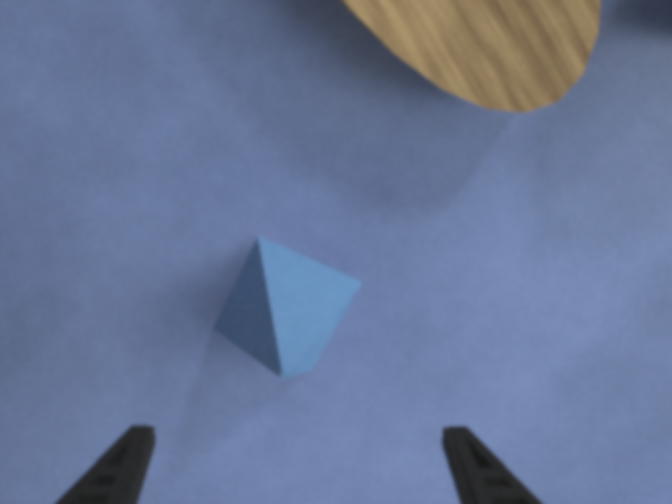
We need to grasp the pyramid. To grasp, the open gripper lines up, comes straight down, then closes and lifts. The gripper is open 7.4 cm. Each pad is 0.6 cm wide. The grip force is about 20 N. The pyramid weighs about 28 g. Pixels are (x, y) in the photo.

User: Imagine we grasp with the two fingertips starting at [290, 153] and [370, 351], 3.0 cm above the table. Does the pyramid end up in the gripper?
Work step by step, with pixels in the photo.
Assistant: Way in: clear.
Between the pads: nothing. They close 1.2 cm to the side of it.
Answer: No
